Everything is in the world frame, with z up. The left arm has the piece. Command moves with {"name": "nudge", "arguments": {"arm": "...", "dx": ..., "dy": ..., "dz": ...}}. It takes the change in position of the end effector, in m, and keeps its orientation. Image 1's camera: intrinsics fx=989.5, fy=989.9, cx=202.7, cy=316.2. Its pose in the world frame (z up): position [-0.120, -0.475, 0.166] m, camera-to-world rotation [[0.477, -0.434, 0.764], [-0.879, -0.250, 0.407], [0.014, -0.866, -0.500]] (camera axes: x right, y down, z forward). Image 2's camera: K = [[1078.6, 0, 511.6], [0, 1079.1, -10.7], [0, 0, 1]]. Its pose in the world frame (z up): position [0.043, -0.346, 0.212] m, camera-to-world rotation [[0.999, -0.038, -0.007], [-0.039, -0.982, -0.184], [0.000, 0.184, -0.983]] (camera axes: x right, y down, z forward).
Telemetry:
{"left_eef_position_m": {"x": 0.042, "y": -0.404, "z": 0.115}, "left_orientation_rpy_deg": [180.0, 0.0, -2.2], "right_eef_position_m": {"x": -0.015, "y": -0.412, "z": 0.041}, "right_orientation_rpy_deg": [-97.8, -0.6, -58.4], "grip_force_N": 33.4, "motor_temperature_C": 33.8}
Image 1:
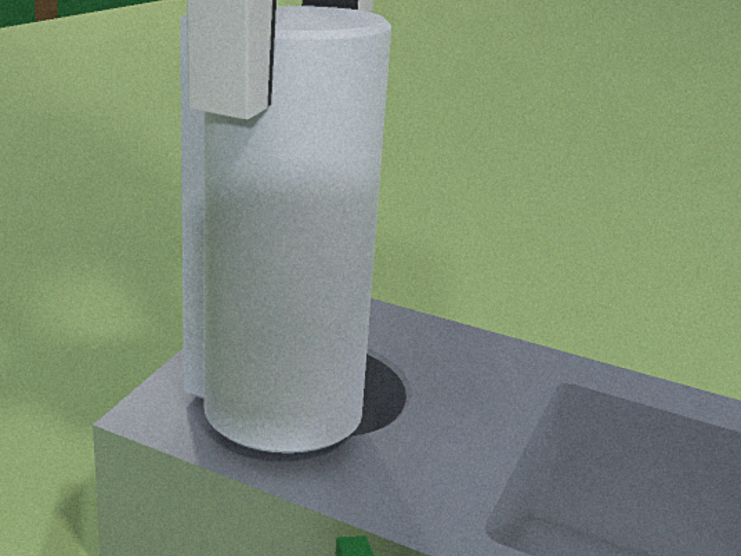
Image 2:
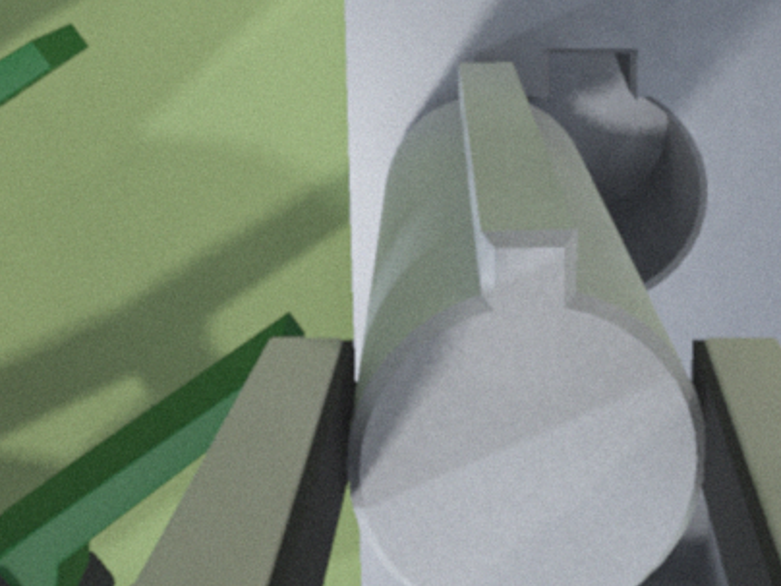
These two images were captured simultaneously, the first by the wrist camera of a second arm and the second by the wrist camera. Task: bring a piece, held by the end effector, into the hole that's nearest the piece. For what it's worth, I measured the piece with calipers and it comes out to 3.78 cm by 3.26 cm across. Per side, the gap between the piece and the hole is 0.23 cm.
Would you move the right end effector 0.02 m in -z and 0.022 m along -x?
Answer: {"name": "nudge", "arguments": {"arm": "right", "dx": -0.022, "dy": 0.000, "dz": -0.020}}
